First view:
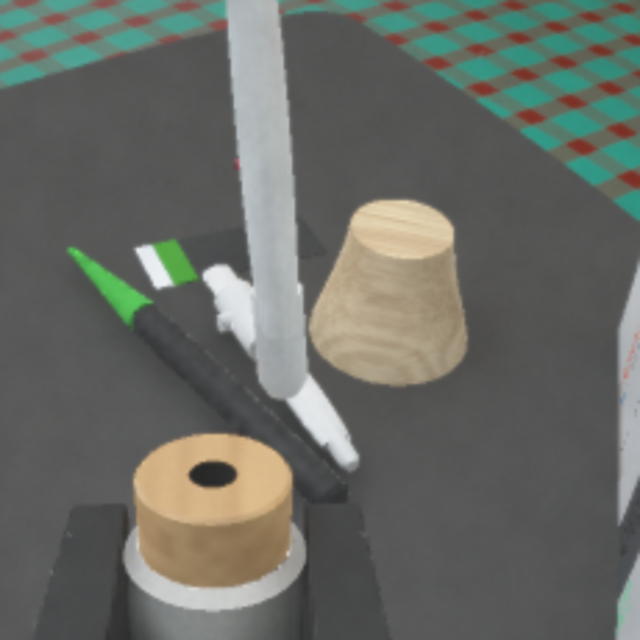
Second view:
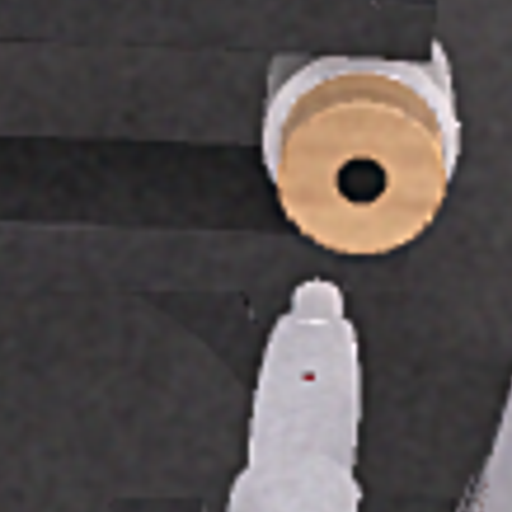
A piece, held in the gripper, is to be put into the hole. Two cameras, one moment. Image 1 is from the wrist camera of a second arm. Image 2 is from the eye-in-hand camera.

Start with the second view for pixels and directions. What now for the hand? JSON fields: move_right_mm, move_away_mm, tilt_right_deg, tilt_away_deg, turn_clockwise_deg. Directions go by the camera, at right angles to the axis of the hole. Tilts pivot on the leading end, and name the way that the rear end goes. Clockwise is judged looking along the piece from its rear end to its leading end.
{"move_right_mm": 3.7, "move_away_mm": -5.9, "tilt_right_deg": 2, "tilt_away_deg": 5, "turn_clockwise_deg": 0}
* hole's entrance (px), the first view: (213, 474)
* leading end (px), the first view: (284, 389)
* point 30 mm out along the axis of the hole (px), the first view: (206, 158)
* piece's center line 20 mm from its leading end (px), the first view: (266, 167)
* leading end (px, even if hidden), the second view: (317, 297)
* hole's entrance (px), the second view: (361, 180)
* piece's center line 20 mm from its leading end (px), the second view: (307, 399)
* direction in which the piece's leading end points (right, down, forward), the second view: [0.03, -0.57, 0.82]
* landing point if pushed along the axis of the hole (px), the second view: (319, 242)
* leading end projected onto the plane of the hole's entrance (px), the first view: (282, 494)
